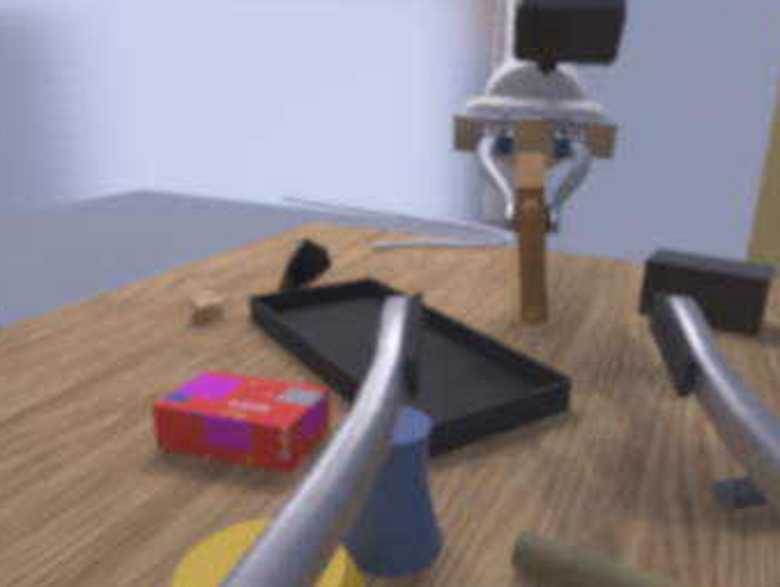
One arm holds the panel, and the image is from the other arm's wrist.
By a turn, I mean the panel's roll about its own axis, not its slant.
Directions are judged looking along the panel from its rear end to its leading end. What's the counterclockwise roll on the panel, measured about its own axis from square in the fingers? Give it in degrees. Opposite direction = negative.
-6

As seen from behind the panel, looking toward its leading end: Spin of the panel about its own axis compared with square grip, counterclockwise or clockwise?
Clockwise

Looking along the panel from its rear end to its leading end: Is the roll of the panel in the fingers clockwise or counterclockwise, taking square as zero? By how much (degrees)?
6 degrees clockwise

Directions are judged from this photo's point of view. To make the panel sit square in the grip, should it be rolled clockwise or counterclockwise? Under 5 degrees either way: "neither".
Clockwise
